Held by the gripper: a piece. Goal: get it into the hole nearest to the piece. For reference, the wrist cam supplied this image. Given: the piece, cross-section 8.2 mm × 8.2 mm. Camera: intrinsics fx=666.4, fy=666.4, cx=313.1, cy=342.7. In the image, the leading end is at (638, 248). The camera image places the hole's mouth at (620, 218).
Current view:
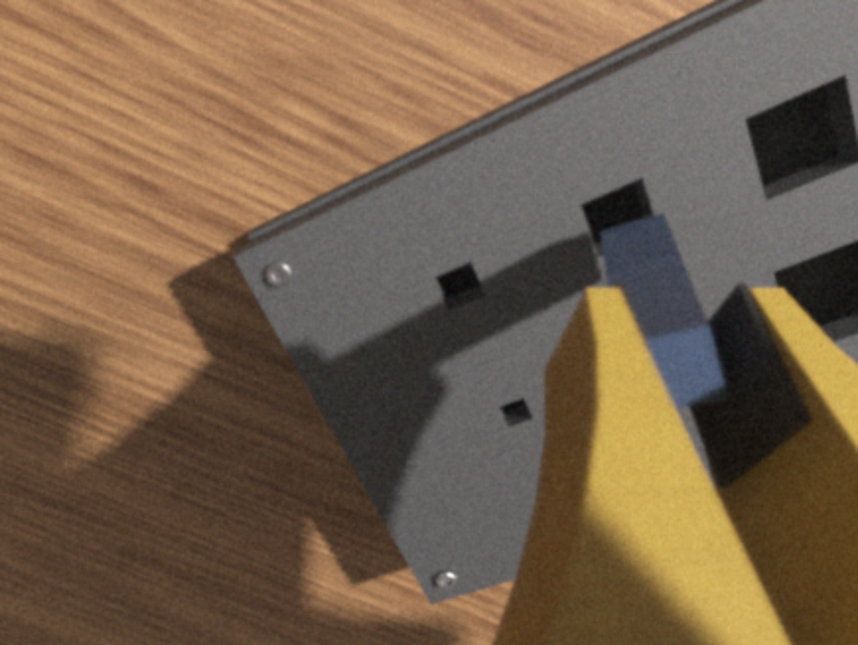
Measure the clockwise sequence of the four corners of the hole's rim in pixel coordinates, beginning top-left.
(580, 204), (642, 177), (659, 232), (599, 257)
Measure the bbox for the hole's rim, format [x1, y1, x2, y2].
[580, 177, 659, 257]
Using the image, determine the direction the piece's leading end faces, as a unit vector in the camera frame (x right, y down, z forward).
[0.32, -0.46, 0.83]
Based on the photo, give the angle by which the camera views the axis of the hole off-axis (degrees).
23.4 deg
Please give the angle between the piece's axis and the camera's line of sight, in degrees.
20.5 deg
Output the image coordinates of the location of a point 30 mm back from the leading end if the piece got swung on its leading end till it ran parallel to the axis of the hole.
(743, 335)
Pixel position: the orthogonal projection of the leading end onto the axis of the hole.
(636, 231)
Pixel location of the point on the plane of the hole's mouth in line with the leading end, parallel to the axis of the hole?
(622, 235)
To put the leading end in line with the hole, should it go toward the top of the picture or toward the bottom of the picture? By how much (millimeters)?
up, 2.5 mm
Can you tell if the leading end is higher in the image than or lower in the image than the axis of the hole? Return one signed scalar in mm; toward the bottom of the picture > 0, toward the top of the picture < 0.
2.5
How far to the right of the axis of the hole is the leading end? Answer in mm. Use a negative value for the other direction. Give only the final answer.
0.8
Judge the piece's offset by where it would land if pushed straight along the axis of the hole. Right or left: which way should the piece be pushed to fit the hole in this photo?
It should be pushed to the left.
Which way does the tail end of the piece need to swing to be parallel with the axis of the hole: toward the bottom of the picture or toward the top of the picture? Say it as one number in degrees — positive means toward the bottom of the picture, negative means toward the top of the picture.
-3.8
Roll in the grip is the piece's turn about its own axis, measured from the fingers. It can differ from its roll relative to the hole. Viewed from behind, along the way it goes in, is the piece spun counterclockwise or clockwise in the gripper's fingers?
counterclockwise
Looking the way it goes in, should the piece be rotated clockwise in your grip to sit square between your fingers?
Yes
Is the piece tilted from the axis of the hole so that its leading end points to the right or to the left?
right
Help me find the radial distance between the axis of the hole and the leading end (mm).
2.7 mm
